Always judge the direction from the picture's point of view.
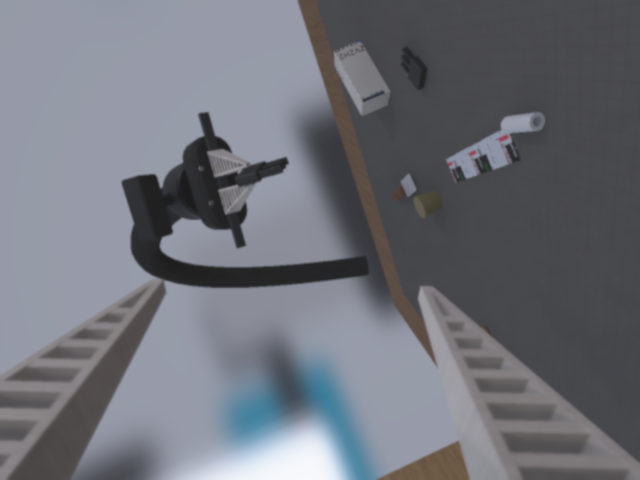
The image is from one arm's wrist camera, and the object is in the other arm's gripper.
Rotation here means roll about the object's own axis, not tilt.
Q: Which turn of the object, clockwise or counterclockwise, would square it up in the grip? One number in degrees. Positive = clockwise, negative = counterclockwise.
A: 19
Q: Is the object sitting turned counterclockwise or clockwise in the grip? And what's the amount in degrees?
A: Counterclockwise, 19°
